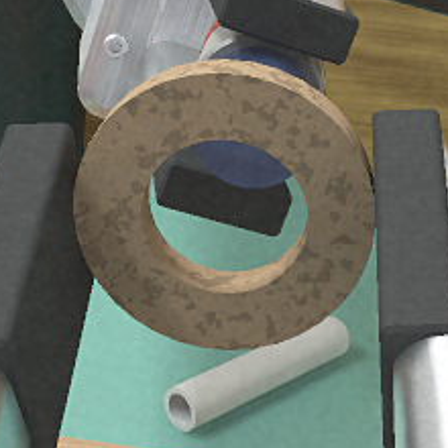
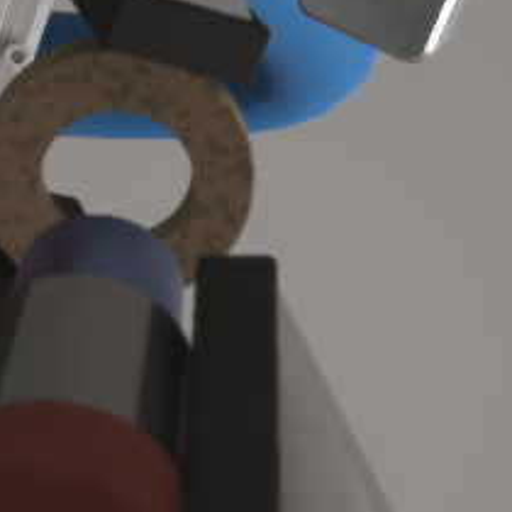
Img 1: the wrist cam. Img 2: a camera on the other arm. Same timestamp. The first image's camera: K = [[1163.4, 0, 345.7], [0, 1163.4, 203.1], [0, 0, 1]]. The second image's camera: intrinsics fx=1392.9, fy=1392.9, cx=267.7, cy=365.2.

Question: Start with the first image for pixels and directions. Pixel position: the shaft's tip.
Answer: [253, 129]
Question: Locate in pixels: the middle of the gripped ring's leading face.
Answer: [229, 199]
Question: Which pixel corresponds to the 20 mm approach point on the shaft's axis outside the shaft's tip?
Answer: [247, 174]
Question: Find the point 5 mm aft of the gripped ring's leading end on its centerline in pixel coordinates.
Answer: [224, 217]
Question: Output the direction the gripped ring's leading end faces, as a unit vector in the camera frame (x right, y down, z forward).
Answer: [0.01, -0.39, 0.92]
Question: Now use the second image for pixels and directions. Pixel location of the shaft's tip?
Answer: [100, 289]
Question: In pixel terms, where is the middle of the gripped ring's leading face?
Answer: [117, 184]
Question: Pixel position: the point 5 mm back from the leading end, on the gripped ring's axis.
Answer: [117, 167]
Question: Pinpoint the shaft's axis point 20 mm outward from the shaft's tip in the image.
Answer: [118, 203]
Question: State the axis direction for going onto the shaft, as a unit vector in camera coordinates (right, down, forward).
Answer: [0.00, 0.53, -0.85]
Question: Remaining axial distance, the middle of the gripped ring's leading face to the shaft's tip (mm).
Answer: 28.1 mm
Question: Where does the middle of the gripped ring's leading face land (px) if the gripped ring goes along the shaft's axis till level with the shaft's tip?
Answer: [92, 302]
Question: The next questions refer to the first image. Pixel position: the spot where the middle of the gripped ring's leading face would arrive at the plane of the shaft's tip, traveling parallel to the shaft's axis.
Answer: [241, 132]
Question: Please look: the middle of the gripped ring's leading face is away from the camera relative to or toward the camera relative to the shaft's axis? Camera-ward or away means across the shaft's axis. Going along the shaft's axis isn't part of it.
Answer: Away
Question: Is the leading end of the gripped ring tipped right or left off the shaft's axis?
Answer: Right
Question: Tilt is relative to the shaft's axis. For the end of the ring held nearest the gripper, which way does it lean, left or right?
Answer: left
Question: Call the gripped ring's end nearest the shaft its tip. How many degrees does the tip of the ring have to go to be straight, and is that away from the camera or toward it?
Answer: 4.8°, away from the camera
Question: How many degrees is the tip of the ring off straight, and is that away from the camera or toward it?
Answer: 4.8°, toward the camera
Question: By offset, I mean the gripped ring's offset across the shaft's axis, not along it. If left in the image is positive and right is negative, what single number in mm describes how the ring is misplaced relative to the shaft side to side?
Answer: +1.5 mm
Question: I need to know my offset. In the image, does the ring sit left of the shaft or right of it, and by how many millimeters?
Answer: Left of it, 1.5 mm
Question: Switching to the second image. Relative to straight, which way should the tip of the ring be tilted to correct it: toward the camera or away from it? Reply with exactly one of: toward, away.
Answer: away
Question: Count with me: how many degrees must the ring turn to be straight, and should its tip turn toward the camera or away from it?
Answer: 2.4 degrees, away from the camera.
